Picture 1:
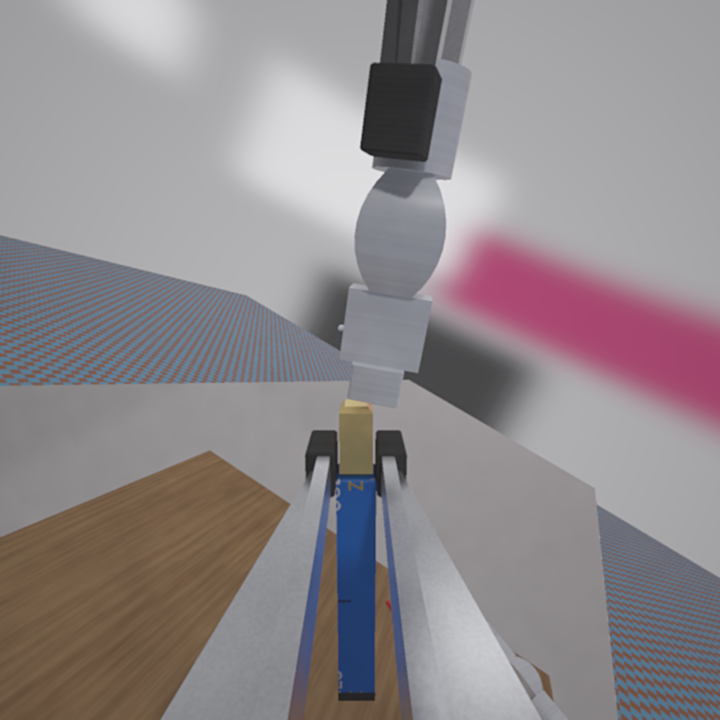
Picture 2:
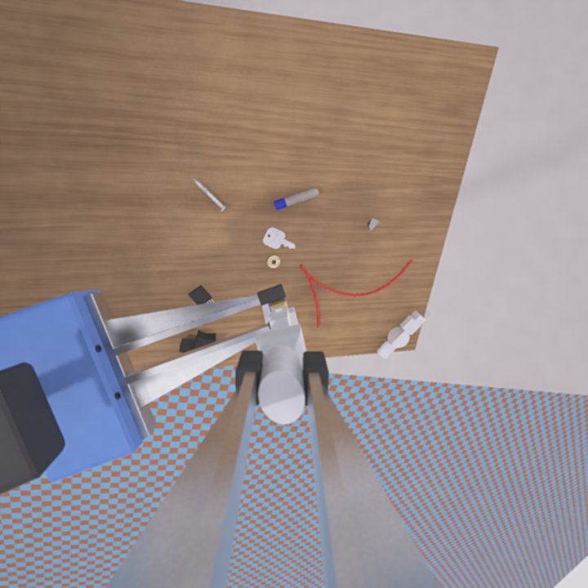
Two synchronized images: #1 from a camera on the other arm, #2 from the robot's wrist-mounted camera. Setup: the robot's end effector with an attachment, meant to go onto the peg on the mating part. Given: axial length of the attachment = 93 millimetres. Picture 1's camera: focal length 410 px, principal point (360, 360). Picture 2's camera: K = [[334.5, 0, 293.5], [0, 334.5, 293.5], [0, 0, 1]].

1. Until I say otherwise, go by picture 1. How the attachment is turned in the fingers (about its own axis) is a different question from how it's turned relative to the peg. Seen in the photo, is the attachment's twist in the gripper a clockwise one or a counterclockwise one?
It's a counterclockwise twist.

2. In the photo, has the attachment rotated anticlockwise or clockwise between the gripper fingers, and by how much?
It has rotated 13° anticlockwise between the fingers.

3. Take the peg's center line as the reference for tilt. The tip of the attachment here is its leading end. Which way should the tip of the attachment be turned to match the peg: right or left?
Right

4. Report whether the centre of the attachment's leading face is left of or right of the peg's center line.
right

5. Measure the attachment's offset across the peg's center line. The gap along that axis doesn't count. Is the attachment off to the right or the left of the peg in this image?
The right

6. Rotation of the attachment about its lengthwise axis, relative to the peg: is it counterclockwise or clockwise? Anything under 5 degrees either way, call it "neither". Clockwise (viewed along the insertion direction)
clockwise

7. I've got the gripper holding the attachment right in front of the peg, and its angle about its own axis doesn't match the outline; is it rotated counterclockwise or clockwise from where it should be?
It's rotated 7° clockwise from where it should be.

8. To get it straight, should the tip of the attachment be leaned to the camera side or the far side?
Lean it 8° to the camera side.
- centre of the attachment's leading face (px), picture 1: (374, 394)
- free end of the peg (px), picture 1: (356, 402)
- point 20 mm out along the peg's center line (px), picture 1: (356, 344)
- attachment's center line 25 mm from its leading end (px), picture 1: (386, 322)
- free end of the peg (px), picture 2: (280, 311)
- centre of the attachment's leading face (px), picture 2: (284, 321)
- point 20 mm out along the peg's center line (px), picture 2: (282, 315)
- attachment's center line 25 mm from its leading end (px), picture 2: (284, 334)
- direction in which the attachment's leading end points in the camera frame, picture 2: [-0.02, -0.24, 0.97]
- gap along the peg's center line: 3 mm
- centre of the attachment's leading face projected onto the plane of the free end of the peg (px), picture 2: (284, 320)
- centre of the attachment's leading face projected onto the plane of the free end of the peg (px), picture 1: (374, 402)
